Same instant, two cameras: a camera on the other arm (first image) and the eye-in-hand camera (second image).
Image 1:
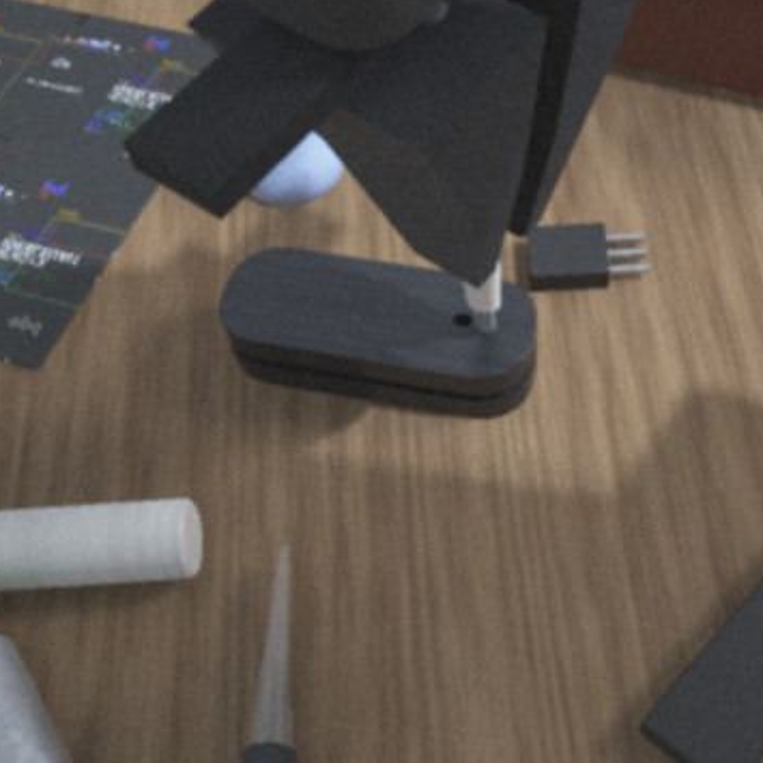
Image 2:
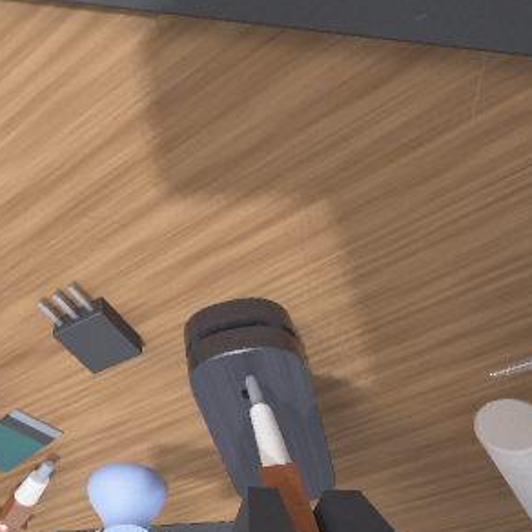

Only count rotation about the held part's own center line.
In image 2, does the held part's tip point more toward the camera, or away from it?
away

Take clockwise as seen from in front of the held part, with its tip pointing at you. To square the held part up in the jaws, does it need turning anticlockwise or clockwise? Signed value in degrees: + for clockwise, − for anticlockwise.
-22
